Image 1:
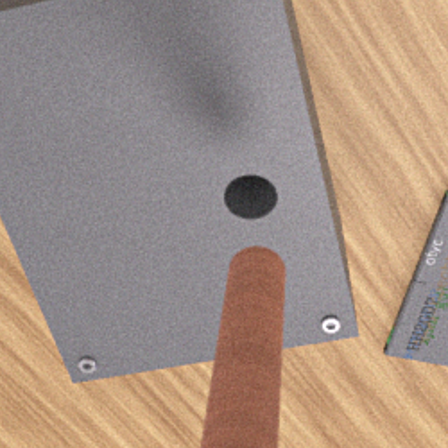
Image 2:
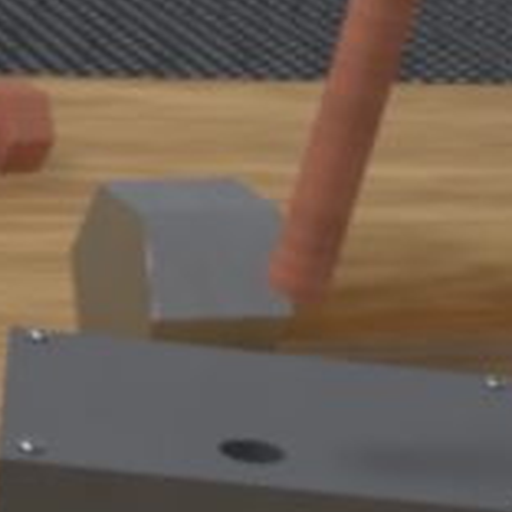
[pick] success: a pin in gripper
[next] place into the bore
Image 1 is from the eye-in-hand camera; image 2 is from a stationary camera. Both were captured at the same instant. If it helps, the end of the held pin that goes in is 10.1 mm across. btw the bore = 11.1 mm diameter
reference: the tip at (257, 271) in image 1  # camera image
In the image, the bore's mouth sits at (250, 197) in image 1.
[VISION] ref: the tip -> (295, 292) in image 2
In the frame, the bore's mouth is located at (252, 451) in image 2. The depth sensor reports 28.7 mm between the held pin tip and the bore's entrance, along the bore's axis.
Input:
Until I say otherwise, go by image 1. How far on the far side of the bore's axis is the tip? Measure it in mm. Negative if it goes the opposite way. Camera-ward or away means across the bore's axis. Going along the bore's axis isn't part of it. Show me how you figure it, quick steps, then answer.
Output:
Image 1: tip at (257, 271), bore at (250, 197)
Image 2: tip at (295, 292), bore at (252, 451)
Let g be the gap along the axis, d the offset away from image 1's camera, and s the offset to the right in image 1
s ≈ 1.1 mm
In image 1 it looks 13.0 mm out along the axis: 0.56 g + 0.83 d = 13.0
In image 2 it looks 26.5 mm out along the axis: 0.94 g + 0.05 d - 0.34 s = 26.5
Solving: g = 28.8 mm, d = -3.8 mm
=> -3.8

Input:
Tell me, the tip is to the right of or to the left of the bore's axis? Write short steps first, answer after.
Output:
Tip at (257, 271), bore at (250, 197)
Gap along the axis ≈ 28.7 mm
Pushed straight in, it lands at (255, 182)
Its miss has a component of 5.3 px right
Scale that way ≈ 4.9 px/mm
Offset = 5.3 / 4.9 = 1.1 mm
=> Right

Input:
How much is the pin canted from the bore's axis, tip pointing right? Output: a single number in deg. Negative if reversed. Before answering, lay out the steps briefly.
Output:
Tip at (257, 271)
30 mm back along its center line: (246, 374)
If it were straight, that would be at (259, 399)
The difference has a component of 12.2 px left
At about 6.84 px/mm, that's 12.2 / 6.84 = 1.8 mm
Its back end leans asin(1.8 / 30) = 3° that way, so its tip points right
=> 3

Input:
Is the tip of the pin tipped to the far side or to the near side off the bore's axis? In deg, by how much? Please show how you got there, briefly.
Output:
If it were straight, the pin would be seen about 38° from end-on
It's seen about 30° from end-on
Its back end leans 38 - 30 = 8° to the near side, so its tip points to the far side
=> Far side, 8°
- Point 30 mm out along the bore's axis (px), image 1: (251, 292)
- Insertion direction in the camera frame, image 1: [0.03, -0.48, 0.88]
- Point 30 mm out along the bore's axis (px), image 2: (275, 279)
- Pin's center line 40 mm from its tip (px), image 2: (367, 57)
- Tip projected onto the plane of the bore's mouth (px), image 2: (272, 457)
